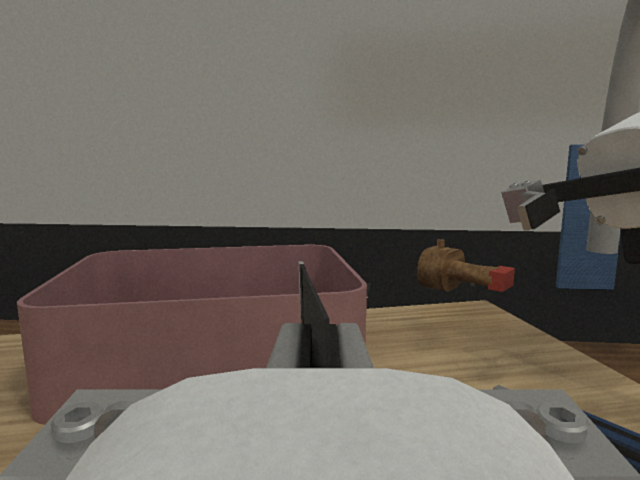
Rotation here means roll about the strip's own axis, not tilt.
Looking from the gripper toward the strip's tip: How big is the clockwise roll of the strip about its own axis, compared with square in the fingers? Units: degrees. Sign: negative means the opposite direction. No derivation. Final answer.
-1.5

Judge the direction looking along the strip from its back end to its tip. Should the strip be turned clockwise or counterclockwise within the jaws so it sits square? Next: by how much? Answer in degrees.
Clockwise, 1.5 degrees
